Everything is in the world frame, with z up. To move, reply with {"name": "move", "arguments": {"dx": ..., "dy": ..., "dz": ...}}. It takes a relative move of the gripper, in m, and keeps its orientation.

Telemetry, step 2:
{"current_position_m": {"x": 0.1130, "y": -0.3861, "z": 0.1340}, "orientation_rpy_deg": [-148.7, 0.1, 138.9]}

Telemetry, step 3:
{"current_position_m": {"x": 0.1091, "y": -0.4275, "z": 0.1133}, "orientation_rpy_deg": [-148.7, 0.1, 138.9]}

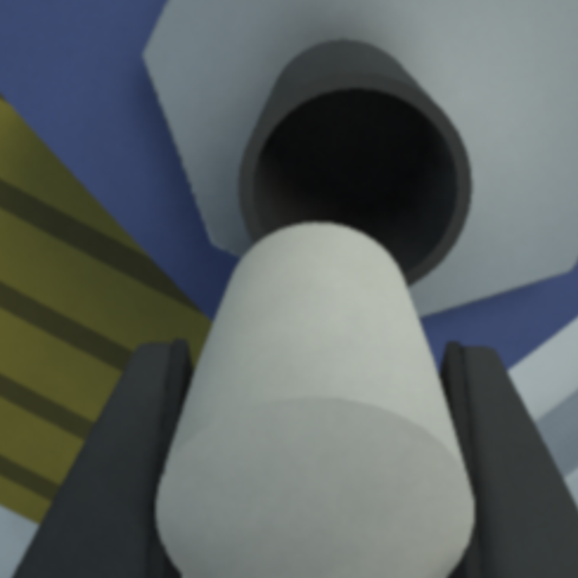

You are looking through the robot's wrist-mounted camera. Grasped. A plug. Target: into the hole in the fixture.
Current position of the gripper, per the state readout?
{"x": 0.1091, "y": -0.4275, "z": 0.1133}

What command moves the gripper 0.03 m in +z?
{"name": "move", "arguments": {"dx": 0.0000, "dy": 0.0000, "dz": 0.0300}}
